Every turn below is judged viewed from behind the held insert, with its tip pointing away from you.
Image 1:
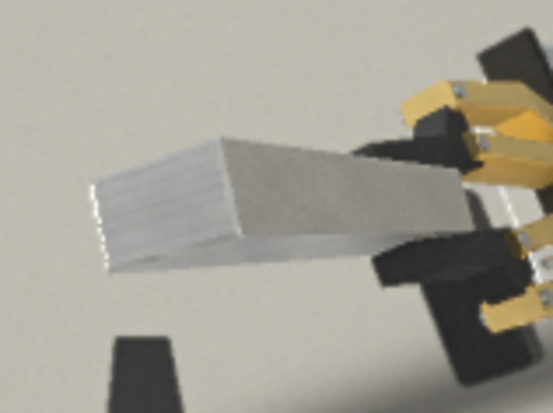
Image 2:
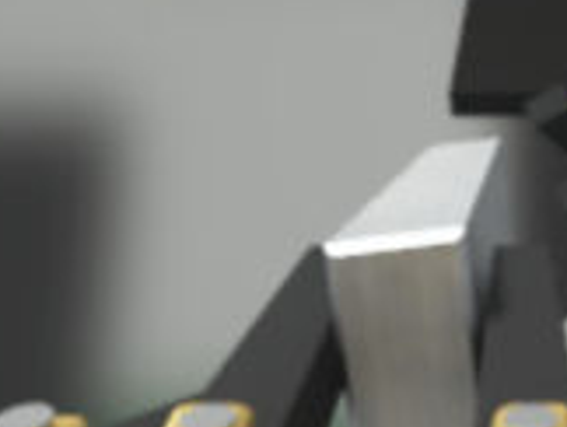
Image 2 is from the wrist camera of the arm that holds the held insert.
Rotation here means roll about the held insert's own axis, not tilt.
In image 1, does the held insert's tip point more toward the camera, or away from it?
toward

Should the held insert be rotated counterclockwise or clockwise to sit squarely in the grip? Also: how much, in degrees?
clockwise, 7.4°
